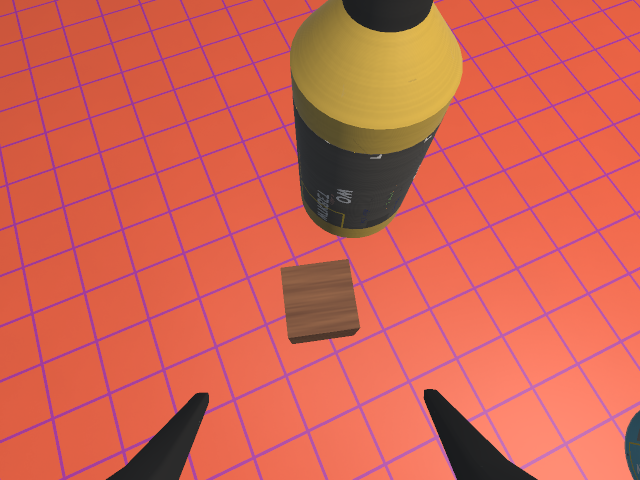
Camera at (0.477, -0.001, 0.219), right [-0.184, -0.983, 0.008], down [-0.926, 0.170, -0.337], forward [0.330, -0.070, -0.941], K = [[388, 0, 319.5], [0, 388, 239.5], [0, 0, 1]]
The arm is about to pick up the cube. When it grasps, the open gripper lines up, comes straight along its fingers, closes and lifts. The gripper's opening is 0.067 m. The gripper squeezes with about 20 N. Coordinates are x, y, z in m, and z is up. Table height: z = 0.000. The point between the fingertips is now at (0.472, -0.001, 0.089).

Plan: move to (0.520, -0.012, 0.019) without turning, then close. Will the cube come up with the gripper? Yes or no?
Yes

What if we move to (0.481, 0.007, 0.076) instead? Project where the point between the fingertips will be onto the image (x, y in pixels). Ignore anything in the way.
(290, 369)

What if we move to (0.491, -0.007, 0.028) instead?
(322, 345)
